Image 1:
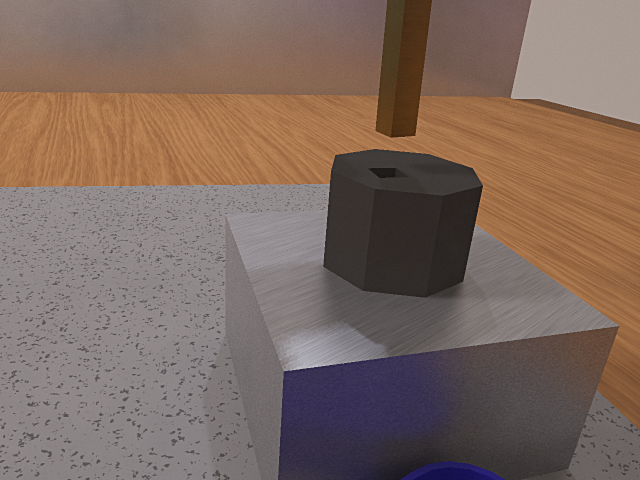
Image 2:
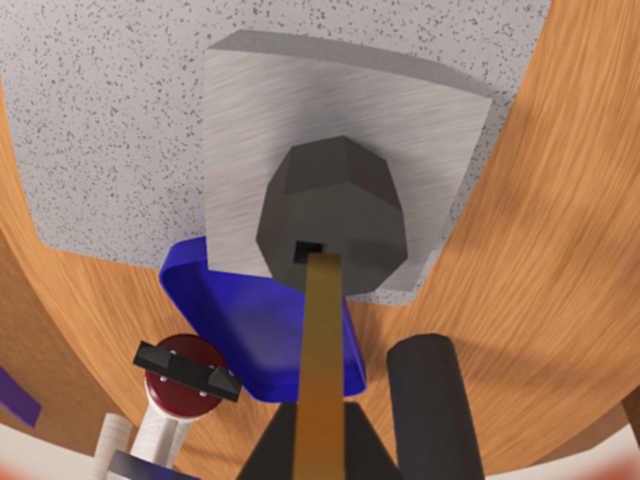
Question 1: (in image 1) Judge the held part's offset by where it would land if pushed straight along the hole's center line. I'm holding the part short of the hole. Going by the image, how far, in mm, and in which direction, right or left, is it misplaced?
0.8 mm, right
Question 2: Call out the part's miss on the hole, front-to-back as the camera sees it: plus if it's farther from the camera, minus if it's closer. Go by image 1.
+8.6 mm
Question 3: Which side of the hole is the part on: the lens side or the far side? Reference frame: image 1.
the far side
